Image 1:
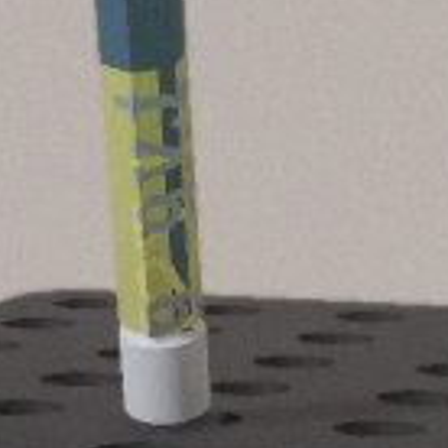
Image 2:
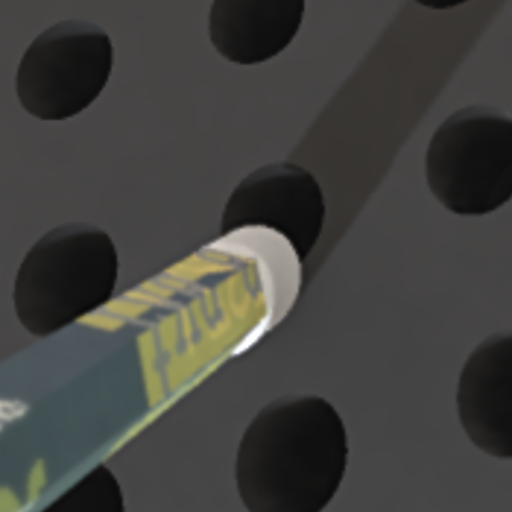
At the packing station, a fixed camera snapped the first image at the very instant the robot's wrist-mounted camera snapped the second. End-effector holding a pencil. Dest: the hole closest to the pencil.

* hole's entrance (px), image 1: [196, 417]
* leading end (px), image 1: [168, 413]
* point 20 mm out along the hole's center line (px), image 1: [197, 200]
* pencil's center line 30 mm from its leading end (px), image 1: [146, 103]
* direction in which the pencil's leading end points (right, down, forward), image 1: [0.06, 0.87, 0.49]
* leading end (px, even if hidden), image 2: [254, 276]
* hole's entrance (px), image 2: [272, 218]
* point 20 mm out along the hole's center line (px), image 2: [174, 170]
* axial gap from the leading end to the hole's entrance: 1.0 mm
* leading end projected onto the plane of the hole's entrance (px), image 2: [259, 278]
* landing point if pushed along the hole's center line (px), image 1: [168, 424]
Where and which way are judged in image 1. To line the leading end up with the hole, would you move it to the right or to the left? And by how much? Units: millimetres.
right, 2.6 mm
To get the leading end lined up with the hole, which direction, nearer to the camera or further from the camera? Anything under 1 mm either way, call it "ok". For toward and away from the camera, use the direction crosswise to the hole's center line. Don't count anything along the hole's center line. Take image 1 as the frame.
further
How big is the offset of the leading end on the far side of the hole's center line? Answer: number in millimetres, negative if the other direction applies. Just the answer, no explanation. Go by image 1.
-3.6
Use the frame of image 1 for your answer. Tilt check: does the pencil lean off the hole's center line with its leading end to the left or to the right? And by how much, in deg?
right, 4°
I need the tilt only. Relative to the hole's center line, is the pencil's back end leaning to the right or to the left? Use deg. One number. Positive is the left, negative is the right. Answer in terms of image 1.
4
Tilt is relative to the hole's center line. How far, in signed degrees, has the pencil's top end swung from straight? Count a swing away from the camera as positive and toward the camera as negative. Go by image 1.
-18°
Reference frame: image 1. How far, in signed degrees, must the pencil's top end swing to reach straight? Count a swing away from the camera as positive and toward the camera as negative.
+18°
